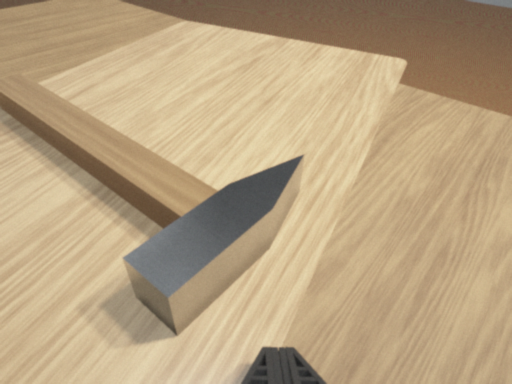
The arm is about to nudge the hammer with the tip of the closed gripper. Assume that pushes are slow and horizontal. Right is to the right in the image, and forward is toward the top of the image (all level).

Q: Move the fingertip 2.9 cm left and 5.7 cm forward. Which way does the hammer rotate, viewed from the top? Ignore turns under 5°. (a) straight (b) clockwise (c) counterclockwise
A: a
